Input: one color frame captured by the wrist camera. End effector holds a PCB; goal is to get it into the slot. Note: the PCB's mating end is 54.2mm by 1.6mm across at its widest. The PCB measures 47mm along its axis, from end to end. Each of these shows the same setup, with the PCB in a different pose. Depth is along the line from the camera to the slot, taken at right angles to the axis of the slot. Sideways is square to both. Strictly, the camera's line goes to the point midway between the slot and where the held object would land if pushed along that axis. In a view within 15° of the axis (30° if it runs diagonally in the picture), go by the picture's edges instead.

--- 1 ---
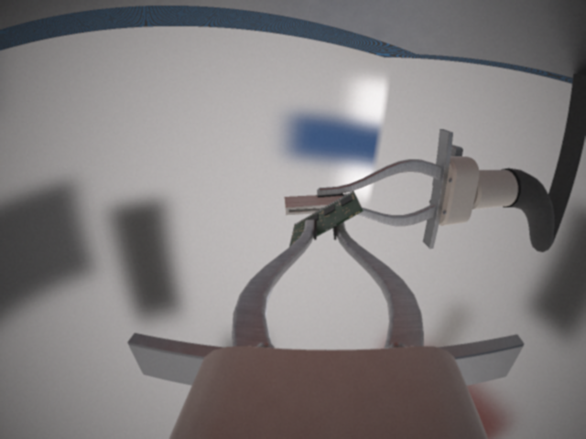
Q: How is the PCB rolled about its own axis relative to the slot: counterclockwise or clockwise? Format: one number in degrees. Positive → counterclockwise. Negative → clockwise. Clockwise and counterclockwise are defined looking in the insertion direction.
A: 31
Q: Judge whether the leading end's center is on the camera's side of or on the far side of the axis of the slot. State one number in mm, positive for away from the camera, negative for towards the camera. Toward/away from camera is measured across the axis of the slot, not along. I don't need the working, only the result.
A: -5.0
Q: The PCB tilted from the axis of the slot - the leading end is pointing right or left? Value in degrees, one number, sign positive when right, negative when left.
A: 6

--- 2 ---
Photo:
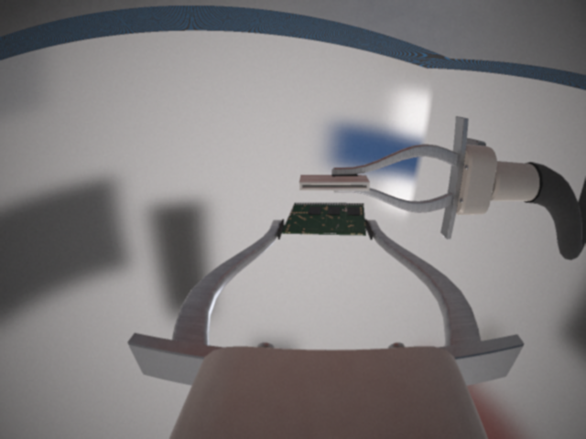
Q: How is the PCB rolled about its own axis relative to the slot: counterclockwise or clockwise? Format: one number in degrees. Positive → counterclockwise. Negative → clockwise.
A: 2
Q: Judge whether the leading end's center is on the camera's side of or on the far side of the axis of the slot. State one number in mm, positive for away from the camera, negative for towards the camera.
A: 5.4
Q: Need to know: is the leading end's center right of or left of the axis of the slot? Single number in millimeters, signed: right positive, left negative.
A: -6.5
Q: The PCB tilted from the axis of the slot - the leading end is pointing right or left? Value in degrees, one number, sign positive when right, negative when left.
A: 6

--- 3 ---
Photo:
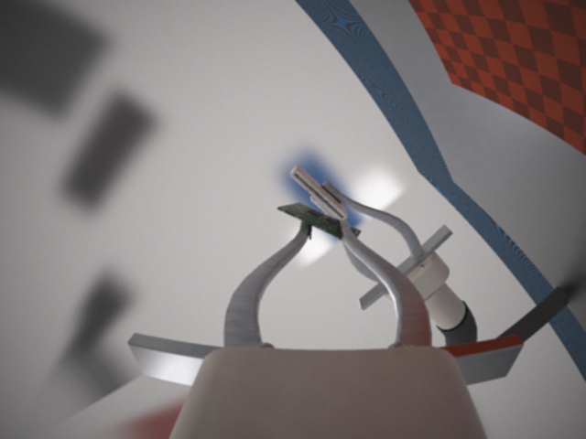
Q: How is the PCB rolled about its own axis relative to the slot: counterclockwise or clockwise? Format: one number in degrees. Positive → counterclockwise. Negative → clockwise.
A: 22
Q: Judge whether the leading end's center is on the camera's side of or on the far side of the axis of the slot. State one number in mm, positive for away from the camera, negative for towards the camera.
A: 12.7
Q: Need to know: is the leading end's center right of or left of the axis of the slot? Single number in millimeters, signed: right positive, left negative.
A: 7.3
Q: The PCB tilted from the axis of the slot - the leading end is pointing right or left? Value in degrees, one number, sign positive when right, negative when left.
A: 13

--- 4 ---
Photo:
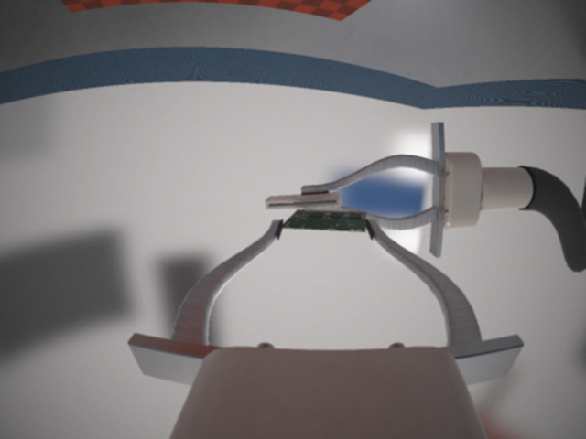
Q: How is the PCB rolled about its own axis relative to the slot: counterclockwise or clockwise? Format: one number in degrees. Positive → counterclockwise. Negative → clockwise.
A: -3
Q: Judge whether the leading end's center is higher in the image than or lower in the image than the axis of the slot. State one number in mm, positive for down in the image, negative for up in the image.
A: 4.9
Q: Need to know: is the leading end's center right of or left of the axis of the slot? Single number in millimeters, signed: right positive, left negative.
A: 23.1
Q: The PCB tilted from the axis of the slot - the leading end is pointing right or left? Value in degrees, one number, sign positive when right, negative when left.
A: 9

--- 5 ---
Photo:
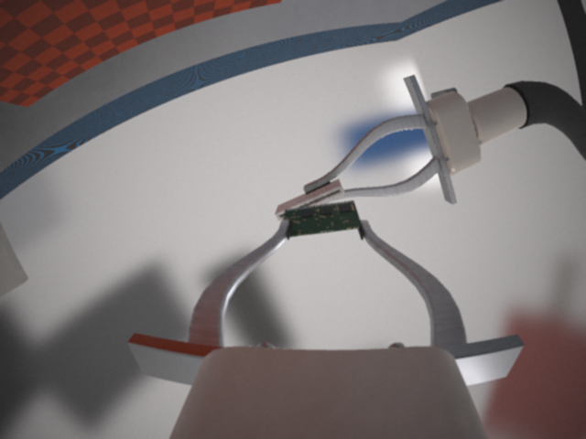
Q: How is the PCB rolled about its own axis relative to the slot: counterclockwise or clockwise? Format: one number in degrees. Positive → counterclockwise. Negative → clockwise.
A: -16
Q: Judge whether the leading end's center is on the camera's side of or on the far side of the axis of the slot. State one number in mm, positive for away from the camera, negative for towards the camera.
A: -2.6
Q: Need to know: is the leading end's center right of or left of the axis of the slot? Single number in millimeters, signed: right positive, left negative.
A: 8.1
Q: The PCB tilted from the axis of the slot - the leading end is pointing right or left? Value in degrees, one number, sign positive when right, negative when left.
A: 0

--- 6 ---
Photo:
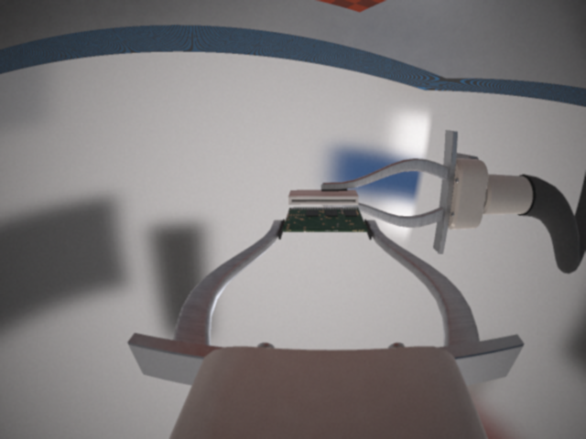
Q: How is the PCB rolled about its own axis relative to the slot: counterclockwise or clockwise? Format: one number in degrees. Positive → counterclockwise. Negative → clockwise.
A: 0
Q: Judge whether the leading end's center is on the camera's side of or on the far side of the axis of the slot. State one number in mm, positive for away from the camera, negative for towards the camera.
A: 0.0
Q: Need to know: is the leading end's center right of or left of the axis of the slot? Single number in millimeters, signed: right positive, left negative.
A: 0.0
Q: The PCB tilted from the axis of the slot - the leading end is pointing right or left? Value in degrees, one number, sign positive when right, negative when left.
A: 0
